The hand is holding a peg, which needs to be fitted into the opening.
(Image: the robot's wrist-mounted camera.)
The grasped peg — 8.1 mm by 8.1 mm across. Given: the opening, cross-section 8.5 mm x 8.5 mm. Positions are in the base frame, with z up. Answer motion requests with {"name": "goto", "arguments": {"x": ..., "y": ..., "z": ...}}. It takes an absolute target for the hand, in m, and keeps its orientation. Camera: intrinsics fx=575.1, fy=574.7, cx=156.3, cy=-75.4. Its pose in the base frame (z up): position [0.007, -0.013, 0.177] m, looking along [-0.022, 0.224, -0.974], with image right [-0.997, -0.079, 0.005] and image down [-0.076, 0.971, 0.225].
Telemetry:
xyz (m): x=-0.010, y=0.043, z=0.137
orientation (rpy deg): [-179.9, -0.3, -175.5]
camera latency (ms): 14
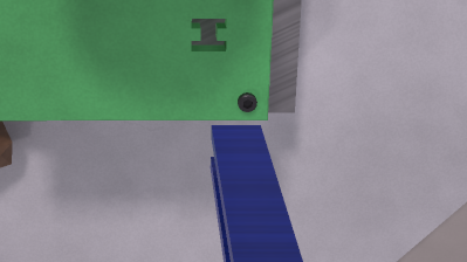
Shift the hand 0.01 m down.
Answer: {"name": "goto", "arguments": {"x": -0.010, "y": 0.043, "z": 0.127}}

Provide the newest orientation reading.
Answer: [-179.9, -0.3, -175.5]
